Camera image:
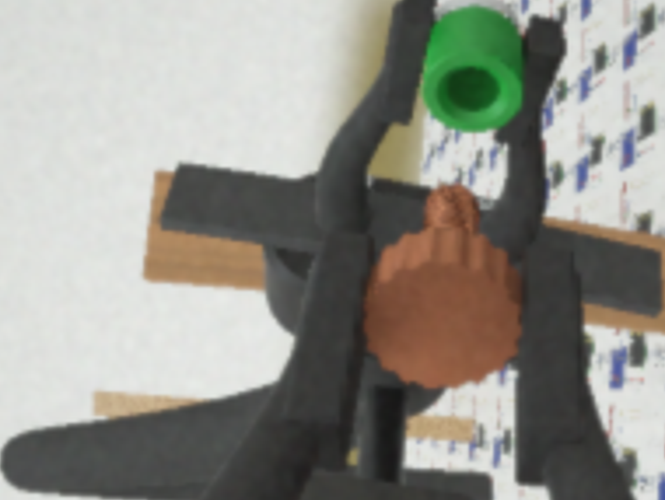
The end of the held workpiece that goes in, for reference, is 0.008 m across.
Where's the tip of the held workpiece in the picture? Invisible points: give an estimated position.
(452, 204)
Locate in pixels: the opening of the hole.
(472, 94)
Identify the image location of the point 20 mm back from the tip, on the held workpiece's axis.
(446, 277)
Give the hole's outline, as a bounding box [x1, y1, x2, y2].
[445, 71, 499, 116]
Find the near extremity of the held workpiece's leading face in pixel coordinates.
(454, 182)
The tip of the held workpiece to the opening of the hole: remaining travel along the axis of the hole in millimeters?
27.8 mm
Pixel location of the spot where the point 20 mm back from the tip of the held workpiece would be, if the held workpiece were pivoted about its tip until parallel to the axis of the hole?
(444, 304)
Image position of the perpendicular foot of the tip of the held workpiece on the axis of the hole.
(466, 197)
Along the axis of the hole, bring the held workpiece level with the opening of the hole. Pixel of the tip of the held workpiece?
(461, 101)
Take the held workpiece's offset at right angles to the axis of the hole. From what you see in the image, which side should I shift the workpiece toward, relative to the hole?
The right
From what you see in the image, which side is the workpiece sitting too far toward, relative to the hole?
The left
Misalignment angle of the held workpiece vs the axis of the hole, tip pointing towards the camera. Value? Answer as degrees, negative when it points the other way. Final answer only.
-13
